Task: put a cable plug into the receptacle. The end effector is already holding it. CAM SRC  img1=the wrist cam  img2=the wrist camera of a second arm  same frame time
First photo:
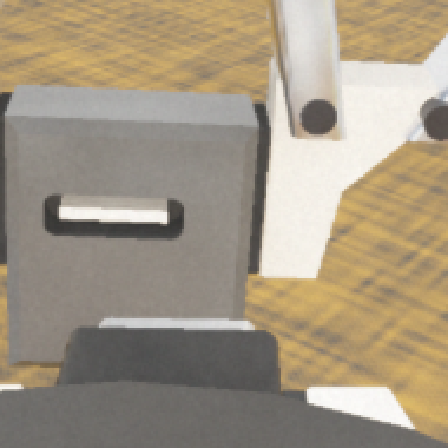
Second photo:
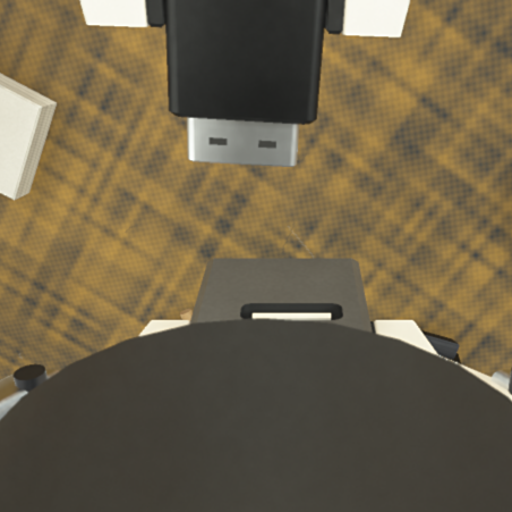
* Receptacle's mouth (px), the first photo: (113, 217)
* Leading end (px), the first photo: (176, 337)
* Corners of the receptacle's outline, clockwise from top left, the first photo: (43, 193), (184, 199), (182, 240), (43, 235)
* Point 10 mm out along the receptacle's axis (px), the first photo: (111, 248)
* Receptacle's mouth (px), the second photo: (291, 311)
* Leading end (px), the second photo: (242, 160)
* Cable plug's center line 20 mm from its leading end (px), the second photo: (246, 12)
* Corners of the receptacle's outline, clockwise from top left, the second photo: (241, 303), (341, 303), (343, 320), (239, 320)
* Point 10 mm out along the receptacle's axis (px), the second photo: (291, 256)
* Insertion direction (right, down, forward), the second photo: [0.00, 0.86, 0.51]
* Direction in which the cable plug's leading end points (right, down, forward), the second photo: [-0.07, 0.87, 0.49]
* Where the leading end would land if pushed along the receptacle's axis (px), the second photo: (249, 298)
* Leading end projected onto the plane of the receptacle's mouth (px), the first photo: (172, 252)

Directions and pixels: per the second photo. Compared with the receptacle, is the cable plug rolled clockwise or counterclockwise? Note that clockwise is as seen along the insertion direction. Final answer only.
Counterclockwise

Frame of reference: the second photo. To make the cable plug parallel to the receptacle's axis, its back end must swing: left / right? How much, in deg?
Left, 4.1°

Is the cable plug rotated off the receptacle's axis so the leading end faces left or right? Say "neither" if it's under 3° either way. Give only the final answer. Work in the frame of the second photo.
Left

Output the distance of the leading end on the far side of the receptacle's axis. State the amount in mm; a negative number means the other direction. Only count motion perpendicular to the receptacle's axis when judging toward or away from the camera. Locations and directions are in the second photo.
4.6

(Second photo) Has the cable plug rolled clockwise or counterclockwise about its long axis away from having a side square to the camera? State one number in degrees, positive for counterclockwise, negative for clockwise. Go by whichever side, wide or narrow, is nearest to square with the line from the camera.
-1.4

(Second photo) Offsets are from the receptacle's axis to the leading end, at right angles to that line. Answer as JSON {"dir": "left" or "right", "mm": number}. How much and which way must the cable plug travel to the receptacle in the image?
{"dir": "right", "mm": 7.0}

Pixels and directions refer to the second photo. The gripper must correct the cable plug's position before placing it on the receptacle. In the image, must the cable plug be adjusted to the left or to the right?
To the right

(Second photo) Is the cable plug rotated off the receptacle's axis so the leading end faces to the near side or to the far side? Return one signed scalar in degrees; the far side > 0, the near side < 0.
-1.1
